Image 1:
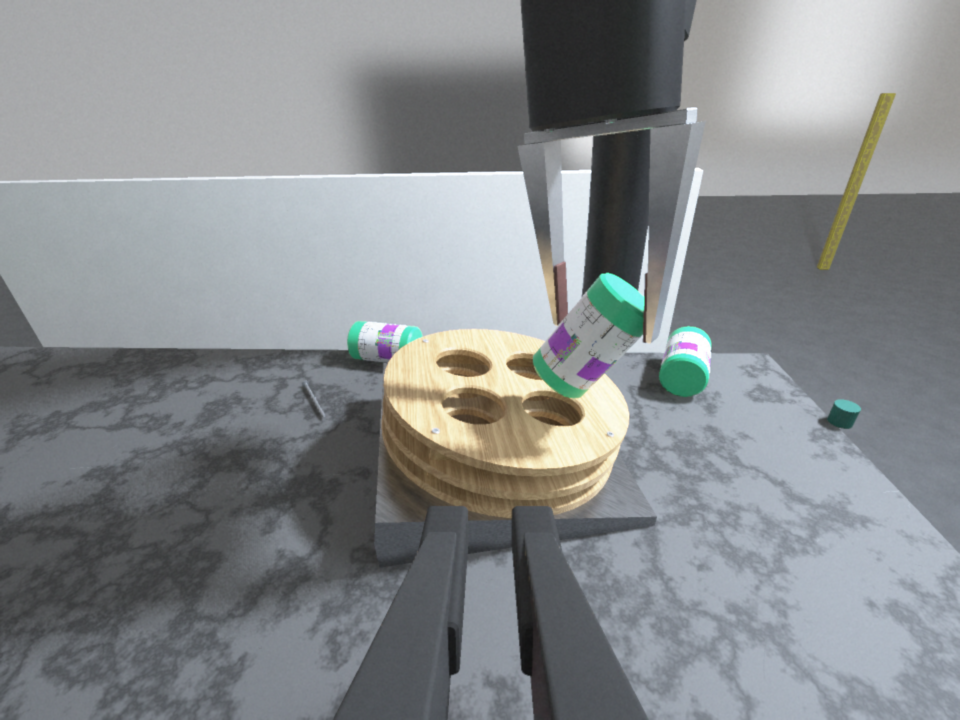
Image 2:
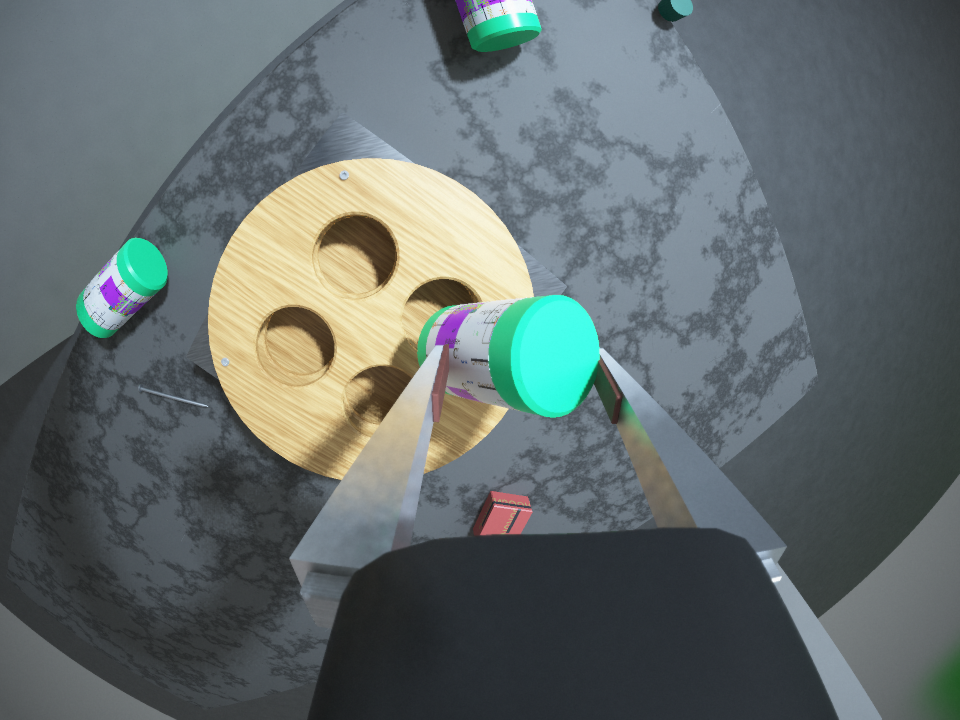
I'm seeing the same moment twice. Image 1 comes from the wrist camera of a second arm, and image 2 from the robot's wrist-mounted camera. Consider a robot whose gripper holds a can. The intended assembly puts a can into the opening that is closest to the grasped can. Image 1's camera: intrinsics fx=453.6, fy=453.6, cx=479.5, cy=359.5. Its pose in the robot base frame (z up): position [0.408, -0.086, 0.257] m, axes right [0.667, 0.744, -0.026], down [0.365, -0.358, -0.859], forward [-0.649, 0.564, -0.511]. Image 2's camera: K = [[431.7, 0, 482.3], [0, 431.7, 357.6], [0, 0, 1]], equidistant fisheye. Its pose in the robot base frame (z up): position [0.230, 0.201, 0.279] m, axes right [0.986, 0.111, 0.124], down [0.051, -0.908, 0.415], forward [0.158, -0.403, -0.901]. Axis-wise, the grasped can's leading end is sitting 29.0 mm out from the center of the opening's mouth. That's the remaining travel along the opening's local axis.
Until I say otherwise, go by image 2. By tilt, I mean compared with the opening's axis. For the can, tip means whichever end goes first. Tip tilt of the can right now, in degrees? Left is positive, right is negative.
+21°

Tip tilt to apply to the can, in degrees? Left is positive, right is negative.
-21°

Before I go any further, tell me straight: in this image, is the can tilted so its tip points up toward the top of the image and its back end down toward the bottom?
No

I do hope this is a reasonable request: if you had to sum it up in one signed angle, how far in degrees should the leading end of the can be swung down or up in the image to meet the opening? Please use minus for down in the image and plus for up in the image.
+11°

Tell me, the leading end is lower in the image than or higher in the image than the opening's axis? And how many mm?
lower, 8.7 mm

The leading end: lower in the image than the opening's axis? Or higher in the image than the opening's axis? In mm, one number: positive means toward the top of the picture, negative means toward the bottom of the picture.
-8.7

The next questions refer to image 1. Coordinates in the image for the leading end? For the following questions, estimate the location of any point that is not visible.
(556, 376)

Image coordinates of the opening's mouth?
(552, 406)

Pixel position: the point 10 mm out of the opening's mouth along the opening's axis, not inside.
(555, 394)

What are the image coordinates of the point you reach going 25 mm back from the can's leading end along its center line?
(580, 350)

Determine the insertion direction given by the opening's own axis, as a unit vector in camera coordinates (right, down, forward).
[-0.15, 0.86, 0.48]

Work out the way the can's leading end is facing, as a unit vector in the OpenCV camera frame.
[-0.52, 0.69, 0.50]

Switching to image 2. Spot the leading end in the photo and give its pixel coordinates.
(455, 350)

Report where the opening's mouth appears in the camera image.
(443, 320)

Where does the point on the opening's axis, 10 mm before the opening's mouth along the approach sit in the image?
(446, 324)

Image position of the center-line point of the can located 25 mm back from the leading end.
(485, 351)

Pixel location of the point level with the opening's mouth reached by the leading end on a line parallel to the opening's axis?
(446, 336)

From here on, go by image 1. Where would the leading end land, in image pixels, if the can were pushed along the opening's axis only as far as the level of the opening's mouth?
(547, 411)
